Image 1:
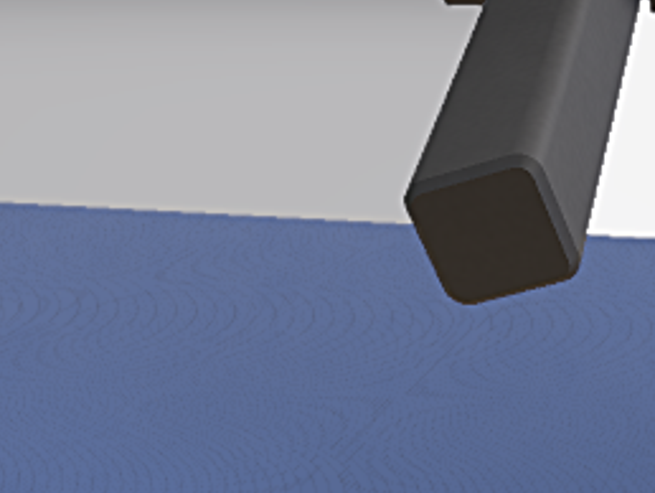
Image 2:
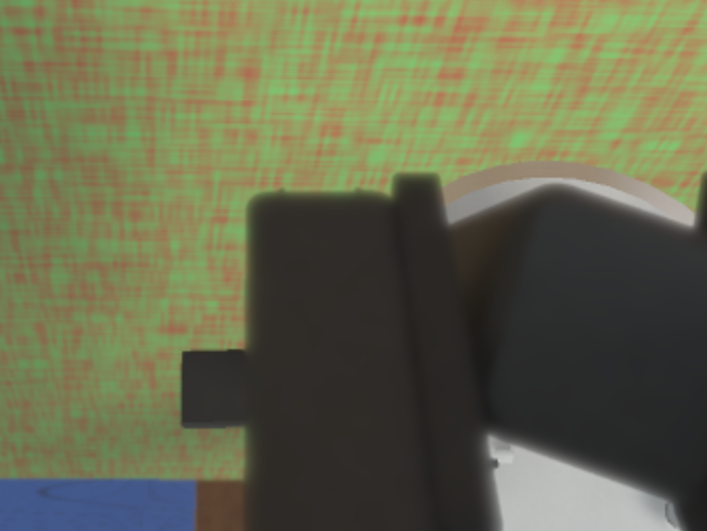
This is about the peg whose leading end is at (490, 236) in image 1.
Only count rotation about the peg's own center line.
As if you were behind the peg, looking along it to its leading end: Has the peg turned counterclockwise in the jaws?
no

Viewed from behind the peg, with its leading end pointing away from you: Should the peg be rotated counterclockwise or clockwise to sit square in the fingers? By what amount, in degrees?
counterclockwise, 19 degrees

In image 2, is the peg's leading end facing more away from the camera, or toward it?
away

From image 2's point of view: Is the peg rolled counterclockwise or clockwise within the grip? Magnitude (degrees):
clockwise, 19 degrees

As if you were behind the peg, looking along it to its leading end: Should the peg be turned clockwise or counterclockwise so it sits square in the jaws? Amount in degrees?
counterclockwise, 19 degrees
